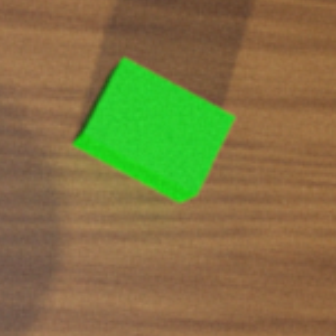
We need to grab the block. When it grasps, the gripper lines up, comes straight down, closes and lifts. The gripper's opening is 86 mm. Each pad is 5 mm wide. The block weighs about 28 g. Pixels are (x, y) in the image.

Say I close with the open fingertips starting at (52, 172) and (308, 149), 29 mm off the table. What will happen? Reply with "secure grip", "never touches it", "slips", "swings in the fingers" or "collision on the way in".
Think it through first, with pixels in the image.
Way in: clear.
Between the pads: nothing. They close 5 mm short of it.
Answer: never touches it
